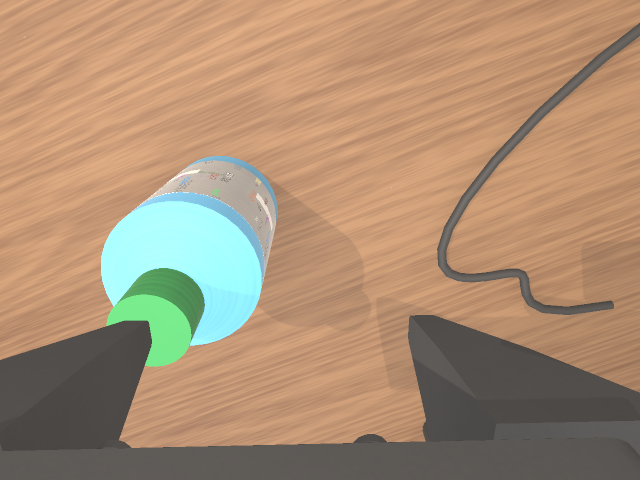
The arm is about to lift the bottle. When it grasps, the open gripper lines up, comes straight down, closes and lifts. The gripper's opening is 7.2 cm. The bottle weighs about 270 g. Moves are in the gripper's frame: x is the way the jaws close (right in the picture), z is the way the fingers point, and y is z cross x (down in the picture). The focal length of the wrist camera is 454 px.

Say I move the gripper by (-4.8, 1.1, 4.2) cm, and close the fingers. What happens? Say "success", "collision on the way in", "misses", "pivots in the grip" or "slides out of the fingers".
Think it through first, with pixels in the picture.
Open fingertips: (63, 297) and (257, 294)
Their height above the table: 11.8 cm
Way in: clear.
The fingers overlap it by 2.0 cm from their tips.
Width at the pads: 2.7 cm
Once gripped, the pads press on it head-on.
Weight: about 270 g
Center of mass: (203, 242), 0.3 cm horizontally from the middle of where it's gripped
The pads can hold that.
Answer: success

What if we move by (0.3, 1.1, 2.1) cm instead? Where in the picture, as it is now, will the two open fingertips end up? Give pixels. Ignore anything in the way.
(186, 323) and (403, 319)

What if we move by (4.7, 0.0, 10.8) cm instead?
(316, 211) and (459, 209)

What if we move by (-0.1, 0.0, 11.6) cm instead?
(221, 208) and (361, 206)

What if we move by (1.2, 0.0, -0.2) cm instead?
(192, 334) and (453, 329)
